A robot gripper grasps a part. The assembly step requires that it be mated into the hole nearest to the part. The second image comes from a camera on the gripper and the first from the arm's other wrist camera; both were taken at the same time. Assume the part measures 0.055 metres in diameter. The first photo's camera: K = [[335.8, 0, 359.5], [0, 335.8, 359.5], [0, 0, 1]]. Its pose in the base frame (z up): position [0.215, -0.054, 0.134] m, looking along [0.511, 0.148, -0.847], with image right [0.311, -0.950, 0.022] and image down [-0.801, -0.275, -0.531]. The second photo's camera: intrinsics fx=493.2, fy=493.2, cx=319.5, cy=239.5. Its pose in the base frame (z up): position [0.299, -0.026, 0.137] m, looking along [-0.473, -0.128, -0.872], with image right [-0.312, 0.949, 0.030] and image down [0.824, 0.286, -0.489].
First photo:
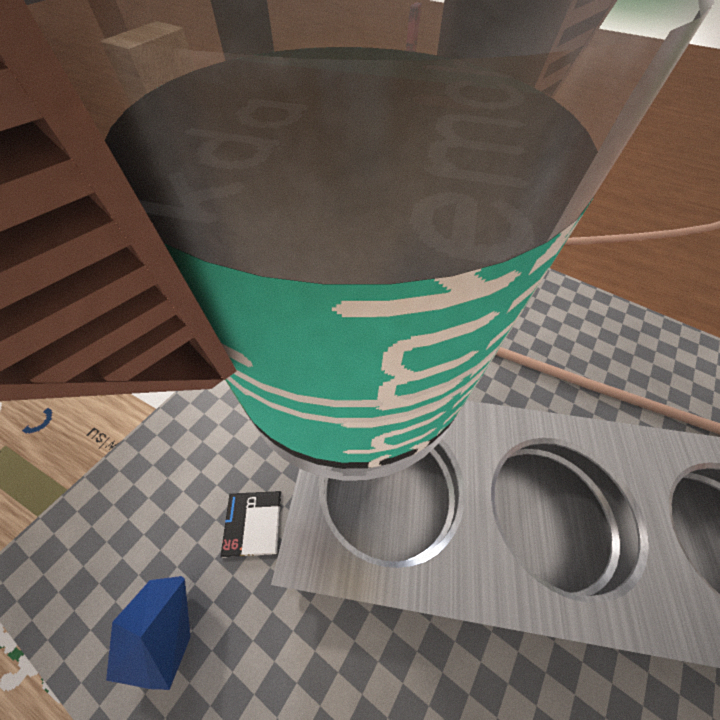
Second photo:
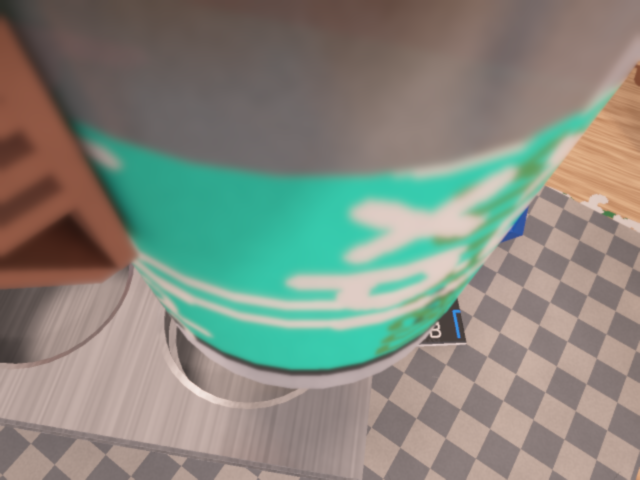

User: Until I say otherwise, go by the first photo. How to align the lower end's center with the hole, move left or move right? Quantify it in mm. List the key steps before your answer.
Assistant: Lower end at (353, 375), hole at (391, 482)
Gap along the axis ≈ 68.0 mm
Pushed straight in, it lands at (352, 452)
Its miss has a component of 38.7 px left
Scale that way ≈ 2.34 px/mm
Offset = 38.7 / 2.34 = 16.5 mm
So: Right, 16.5 mm
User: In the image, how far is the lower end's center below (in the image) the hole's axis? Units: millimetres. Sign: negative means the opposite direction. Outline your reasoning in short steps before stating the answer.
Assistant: Lower end at (353, 375), hole at (391, 482)
Gap along the axis ≈ 68.0 mm
Pushed straight in, it lands at (352, 452)
Its miss has a component of 29.7 px up in the image
Scale that way ≈ 2.38 px/mm
Offset = 29.7 / 2.38 = 12.5 mm
So: -12.5
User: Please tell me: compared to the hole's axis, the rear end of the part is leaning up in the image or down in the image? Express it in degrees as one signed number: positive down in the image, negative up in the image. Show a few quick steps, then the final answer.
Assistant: Lower end at (353, 375)
50 mm back along its center line: (353, 194)
If it were straight, that would be at (355, 199)
The difference has a component of 5.2 px up in the image
At about 4.19 px/mm, that's 5.2 / 4.19 = 1.2 mm
Its rear end leans asin(1.2 / 50) = 1° that way, so its lower end points down in the image
So: -1
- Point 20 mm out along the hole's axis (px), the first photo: (397, 470)
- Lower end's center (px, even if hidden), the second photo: (307, 239)
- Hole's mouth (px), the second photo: (254, 309)
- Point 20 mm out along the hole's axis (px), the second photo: (247, 283)
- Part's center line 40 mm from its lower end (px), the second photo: (311, 75)
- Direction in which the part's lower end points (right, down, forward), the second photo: [-0.03, 0.47, 0.88]
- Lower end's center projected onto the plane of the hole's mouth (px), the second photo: (305, 348)
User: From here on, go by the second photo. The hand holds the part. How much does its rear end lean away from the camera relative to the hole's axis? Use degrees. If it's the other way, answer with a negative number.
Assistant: -1
